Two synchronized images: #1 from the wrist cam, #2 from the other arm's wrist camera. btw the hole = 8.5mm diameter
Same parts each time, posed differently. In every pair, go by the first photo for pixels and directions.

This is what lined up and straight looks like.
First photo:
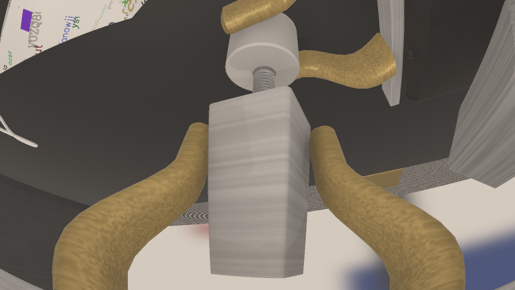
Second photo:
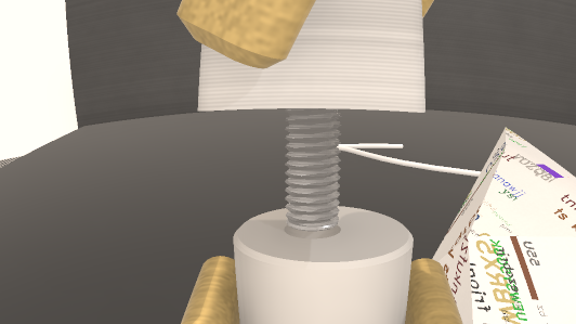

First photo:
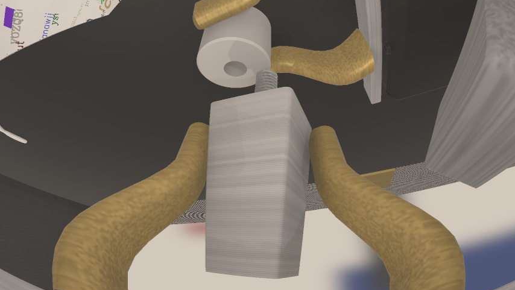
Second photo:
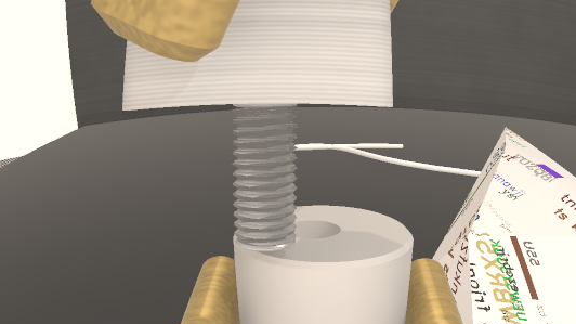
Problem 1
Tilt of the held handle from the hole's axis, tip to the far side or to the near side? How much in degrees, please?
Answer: 0 degrees
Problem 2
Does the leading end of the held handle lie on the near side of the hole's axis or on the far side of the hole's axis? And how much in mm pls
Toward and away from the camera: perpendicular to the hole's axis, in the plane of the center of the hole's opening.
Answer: far side, 0.8 mm
